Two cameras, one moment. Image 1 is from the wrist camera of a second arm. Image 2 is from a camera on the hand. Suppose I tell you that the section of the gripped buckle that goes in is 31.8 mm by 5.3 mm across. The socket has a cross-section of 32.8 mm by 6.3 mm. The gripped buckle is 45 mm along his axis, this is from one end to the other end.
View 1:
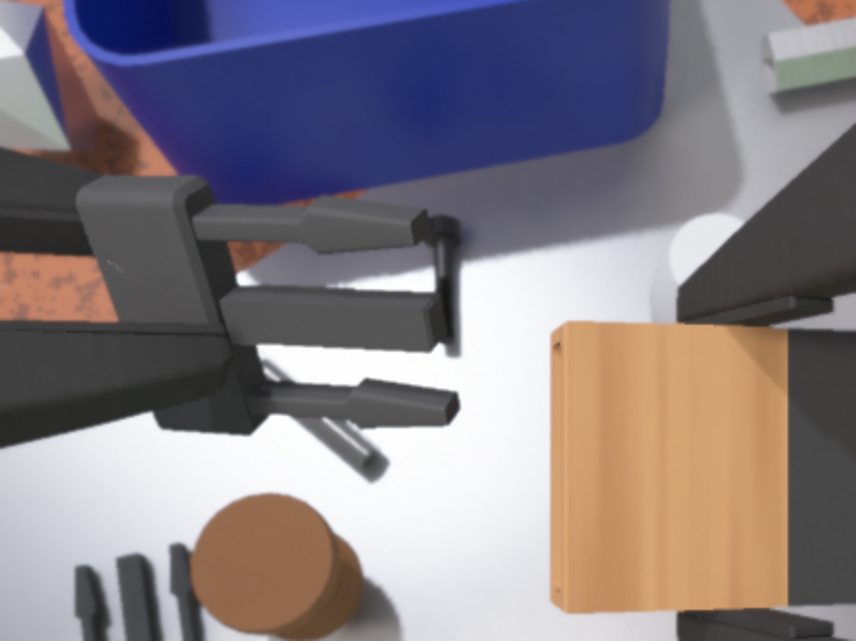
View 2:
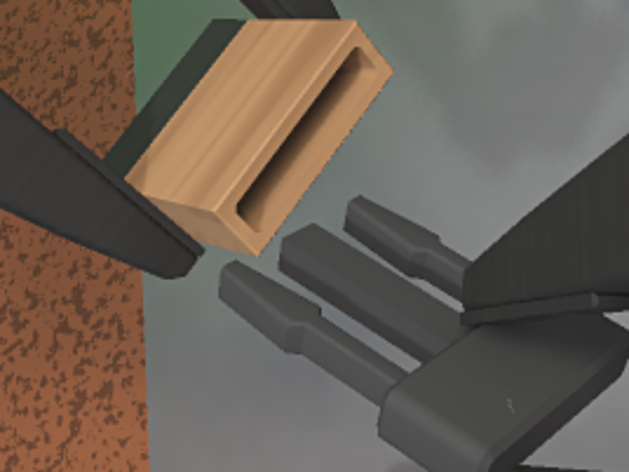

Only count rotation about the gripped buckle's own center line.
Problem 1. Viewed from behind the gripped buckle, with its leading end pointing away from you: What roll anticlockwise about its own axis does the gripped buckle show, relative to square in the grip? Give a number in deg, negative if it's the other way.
30
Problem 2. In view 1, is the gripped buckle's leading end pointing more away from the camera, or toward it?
toward
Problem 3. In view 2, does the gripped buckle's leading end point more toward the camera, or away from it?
away
